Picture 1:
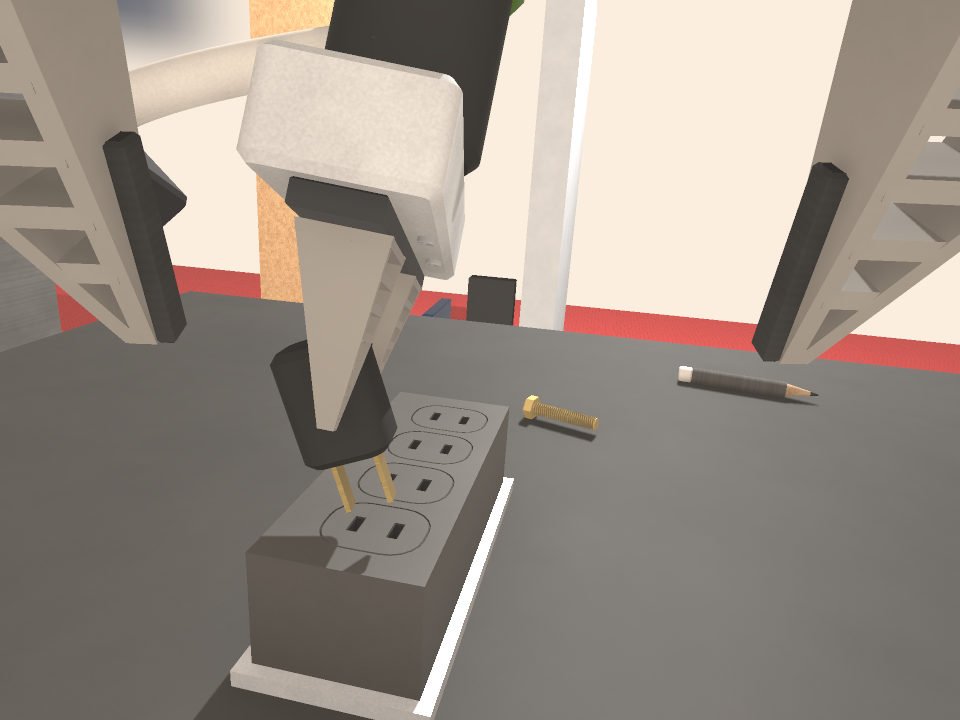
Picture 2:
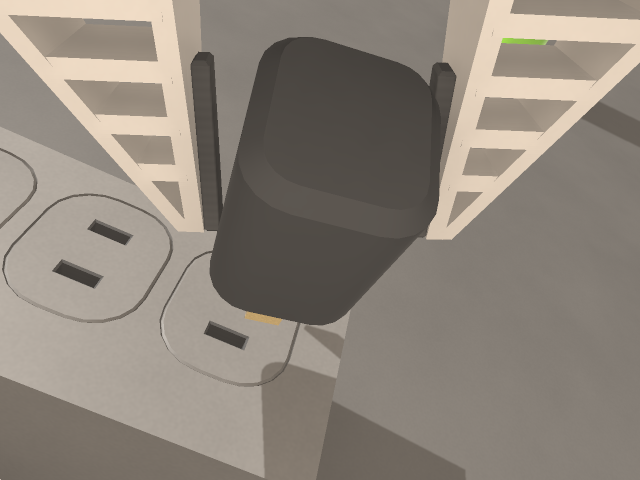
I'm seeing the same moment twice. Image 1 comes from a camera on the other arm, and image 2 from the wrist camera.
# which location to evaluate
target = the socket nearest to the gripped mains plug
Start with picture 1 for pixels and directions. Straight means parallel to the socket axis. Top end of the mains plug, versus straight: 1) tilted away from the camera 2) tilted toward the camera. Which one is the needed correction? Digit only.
2
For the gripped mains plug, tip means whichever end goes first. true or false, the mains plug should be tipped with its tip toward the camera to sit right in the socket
false
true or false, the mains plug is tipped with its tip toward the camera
true
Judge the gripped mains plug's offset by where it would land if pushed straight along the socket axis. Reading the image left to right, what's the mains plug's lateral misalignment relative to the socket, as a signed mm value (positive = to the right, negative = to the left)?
-1.3 mm
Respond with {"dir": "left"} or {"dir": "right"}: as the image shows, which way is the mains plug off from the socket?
{"dir": "left"}
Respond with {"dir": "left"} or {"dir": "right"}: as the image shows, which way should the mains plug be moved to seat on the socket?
{"dir": "right"}
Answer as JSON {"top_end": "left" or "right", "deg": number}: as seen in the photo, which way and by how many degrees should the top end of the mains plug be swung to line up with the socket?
{"top_end": "right", "deg": 18}
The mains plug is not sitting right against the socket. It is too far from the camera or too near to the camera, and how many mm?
Too near to the camera, by 3.0 mm.
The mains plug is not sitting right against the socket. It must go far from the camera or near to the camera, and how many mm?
Far from the camera, by 3.0 mm.
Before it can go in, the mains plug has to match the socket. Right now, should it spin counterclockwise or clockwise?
clockwise
